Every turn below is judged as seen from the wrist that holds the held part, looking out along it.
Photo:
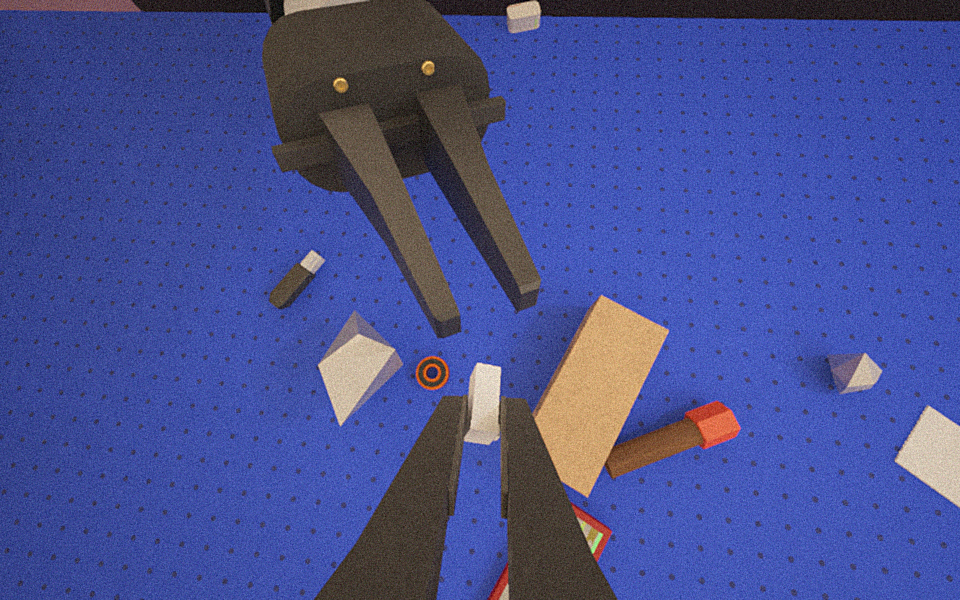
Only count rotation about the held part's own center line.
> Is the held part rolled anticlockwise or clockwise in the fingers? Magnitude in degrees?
Clockwise, 14.0°
